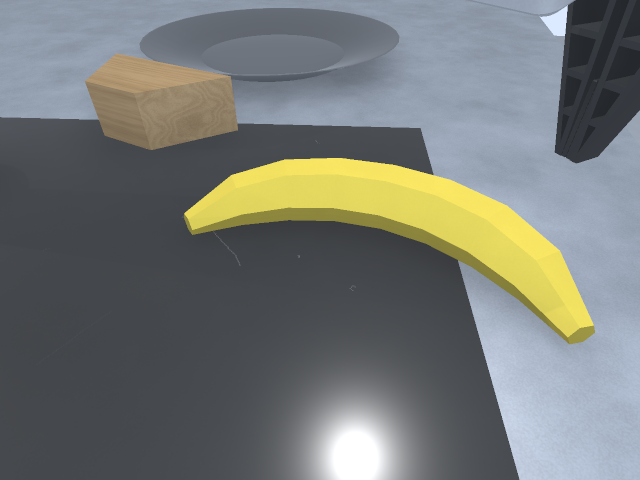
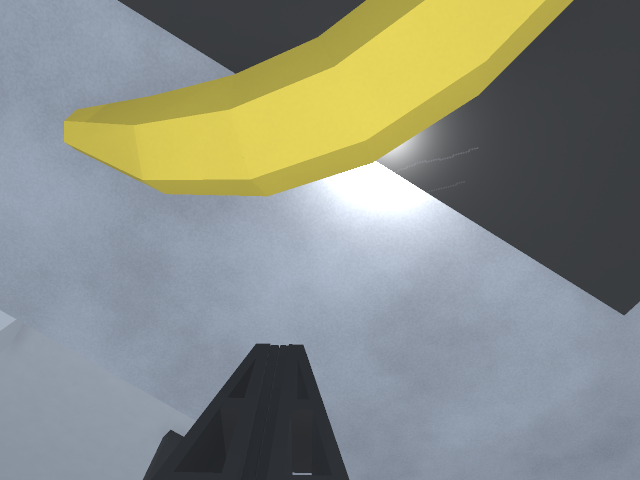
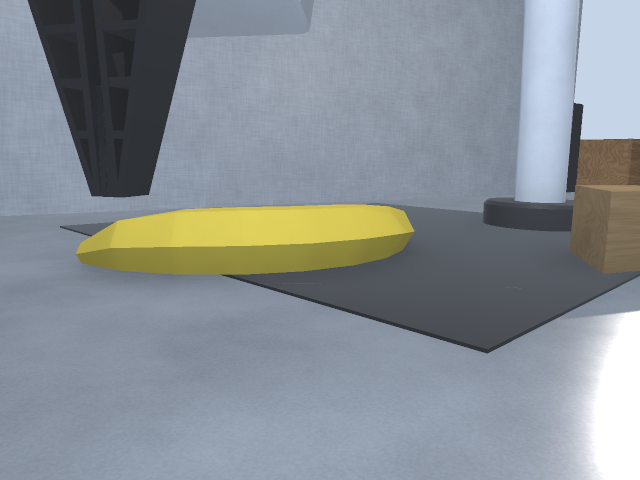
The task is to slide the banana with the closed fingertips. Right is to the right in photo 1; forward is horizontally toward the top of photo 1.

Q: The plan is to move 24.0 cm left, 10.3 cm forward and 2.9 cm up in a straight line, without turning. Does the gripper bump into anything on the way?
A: No.
